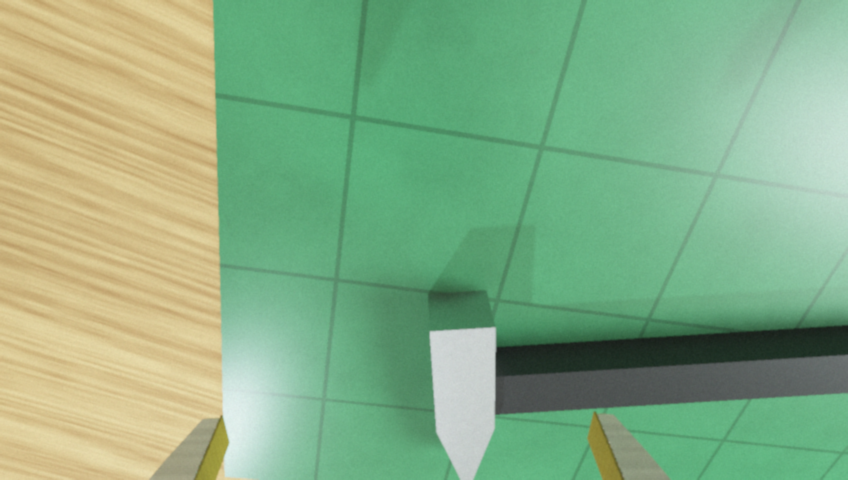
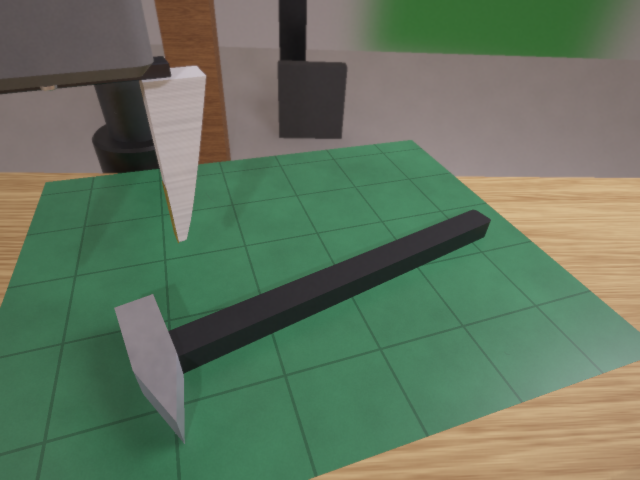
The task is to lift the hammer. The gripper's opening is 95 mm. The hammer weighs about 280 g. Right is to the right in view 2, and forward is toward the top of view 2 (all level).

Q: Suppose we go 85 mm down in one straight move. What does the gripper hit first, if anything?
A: The table
